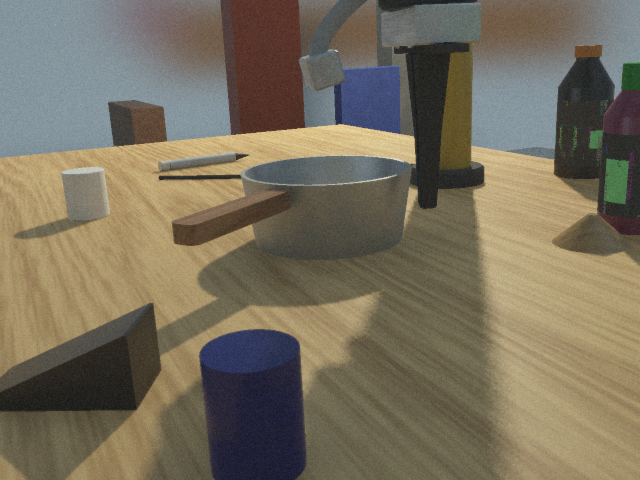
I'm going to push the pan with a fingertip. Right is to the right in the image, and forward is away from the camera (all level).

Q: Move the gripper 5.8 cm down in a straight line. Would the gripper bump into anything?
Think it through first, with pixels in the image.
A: Path of the gripper's tip: [427, 207] to [427, 274]
Height above the table: 3.4 cm to -2.4 cm
After 3.6 cm, a finger hits the table at [434, 247].
Answer: Yes
